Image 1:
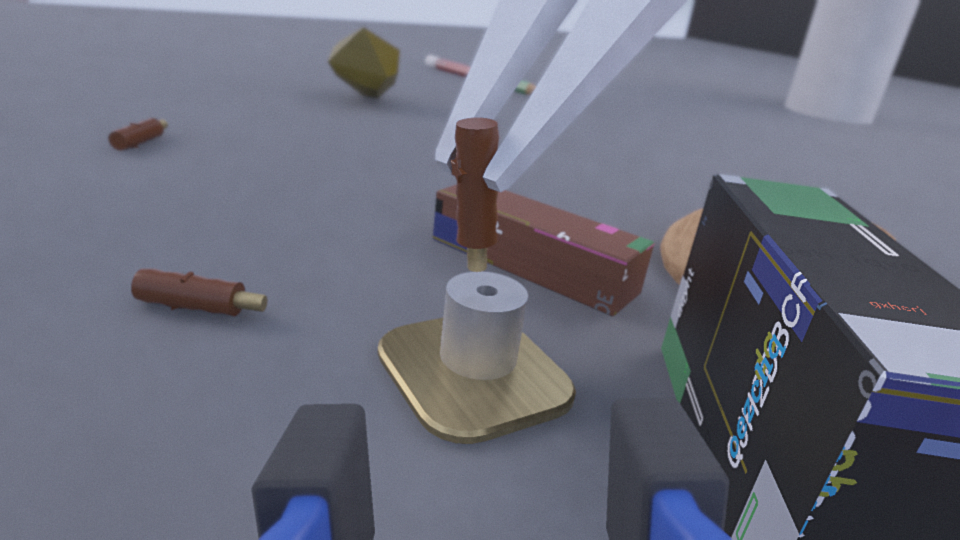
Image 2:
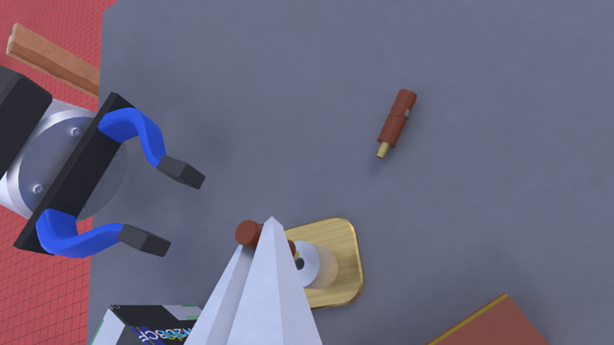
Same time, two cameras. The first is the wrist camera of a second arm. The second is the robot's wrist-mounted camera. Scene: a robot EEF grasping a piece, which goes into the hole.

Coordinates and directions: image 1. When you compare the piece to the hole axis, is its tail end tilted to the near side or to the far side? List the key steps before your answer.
If it were straight, the piece would be seen about 63° from end-on
It's seen about 60° from end-on
Its tail end leans 63 - 60 = 3° to the near side, so its tip points to the far side
Answer: near side
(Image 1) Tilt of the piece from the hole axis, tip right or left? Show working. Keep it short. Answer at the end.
Tip at [477, 267]
30 mm back along its center line: [476, 139]
If it were straight, that would be at [492, 138]
The difference has a component of 15.6 px left
At about 4.87 px/mm, that's 15.6 / 4.87 = 3.2 mm
Its tail end leans asin(3.2 / 30) = 6° that way, so its tip points right
Answer: right
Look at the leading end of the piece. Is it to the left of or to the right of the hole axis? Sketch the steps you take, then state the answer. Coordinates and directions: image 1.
Tip at [477, 267], hole at [487, 290]
Gap along the axis ≈ 5.7 mm
Pushed straight in, it lands at [474, 289]
Its miss has a component of 12.8 px left
Scale that way ≈ 4.28 px/mm
Offset = 12.8 / 4.28 = 3.0 mm
Answer: left
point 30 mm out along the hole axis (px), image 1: [503, 166]
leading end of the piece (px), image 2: [294, 255]
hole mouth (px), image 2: [299, 263]
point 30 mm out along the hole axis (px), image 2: [256, 255]
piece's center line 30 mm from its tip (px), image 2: [251, 234]
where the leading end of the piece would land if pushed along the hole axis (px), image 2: [301, 256]
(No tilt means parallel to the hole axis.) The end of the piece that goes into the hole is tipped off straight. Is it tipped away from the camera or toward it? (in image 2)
toward
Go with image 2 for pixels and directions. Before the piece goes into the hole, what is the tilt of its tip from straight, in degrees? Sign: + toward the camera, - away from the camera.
+2°
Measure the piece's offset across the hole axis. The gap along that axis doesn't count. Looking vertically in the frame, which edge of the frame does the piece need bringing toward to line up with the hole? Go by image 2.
The bottom edge
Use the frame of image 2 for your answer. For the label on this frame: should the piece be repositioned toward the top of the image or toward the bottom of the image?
Bottom
